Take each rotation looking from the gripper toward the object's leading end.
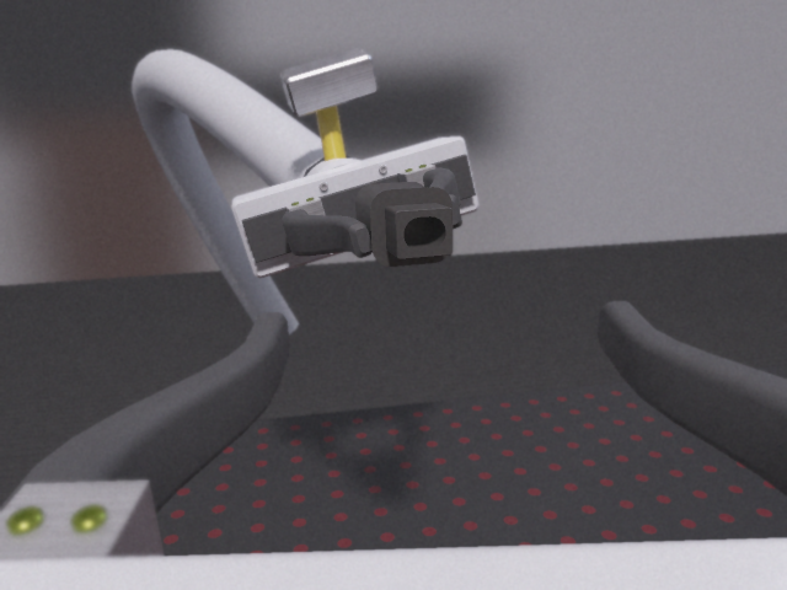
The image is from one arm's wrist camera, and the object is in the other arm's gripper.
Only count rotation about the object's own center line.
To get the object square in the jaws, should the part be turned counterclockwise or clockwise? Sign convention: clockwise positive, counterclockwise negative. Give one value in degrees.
12.8
